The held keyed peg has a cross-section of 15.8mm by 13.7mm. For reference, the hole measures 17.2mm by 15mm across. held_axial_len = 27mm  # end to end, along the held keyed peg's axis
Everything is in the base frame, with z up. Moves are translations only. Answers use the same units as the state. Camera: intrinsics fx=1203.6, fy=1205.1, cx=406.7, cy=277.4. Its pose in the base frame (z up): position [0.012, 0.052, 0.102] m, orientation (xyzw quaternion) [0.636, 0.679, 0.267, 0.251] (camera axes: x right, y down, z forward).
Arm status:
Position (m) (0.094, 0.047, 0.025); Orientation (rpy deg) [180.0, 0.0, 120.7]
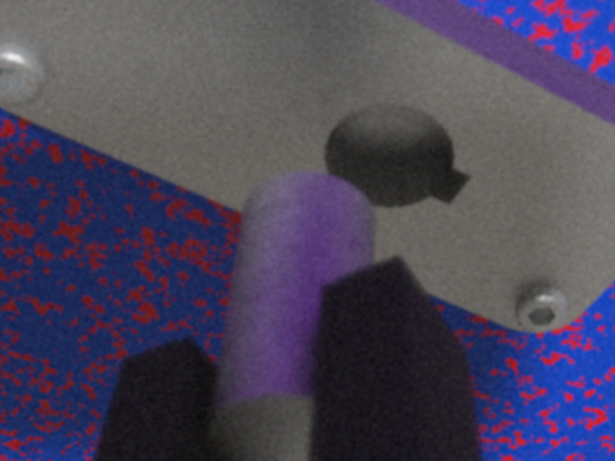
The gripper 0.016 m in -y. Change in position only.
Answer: (0.000, -0.016, 0.000)
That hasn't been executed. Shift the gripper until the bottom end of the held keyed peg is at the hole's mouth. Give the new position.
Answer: (0.098, 0.055, 0.009)
